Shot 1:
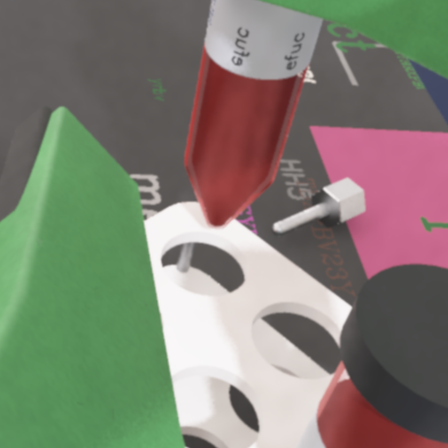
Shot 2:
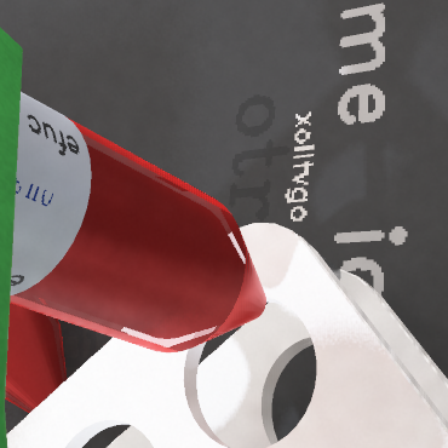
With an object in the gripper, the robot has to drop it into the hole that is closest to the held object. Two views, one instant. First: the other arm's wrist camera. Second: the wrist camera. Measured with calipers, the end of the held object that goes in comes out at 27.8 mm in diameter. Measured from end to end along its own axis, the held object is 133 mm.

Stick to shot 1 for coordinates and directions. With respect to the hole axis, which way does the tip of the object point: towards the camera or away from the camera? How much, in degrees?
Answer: Away, 2.8°

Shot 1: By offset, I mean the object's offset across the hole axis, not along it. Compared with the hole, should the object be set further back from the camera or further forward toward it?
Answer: Further forward

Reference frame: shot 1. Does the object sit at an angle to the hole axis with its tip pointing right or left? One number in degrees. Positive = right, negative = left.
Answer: 1.2
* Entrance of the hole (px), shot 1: [204, 262]
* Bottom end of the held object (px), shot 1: [216, 222]
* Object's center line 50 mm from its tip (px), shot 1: [246, 97]
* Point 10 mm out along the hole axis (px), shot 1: [210, 240]
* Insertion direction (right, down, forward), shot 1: [-0.09, 0.71, 0.70]
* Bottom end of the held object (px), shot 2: [250, 302]
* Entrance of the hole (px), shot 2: [247, 370]
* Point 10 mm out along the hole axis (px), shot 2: [221, 358]
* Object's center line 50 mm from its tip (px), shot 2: [84, 229]
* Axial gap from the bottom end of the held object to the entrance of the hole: 7.9 mm
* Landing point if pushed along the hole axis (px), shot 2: [269, 312]
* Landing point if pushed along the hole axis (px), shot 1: [211, 239]
